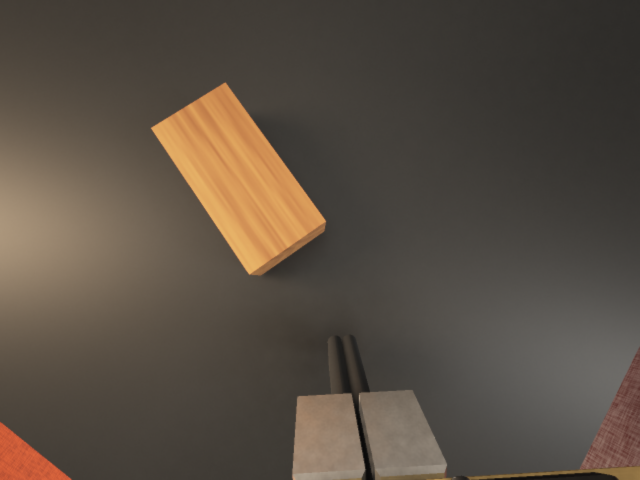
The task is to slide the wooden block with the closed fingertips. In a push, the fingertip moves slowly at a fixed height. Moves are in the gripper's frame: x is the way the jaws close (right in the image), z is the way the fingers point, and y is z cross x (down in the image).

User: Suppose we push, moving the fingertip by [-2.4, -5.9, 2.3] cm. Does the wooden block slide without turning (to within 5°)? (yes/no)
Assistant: no

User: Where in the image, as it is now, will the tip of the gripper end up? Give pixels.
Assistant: [285, 215]

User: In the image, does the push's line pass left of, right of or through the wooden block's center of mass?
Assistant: Right of it
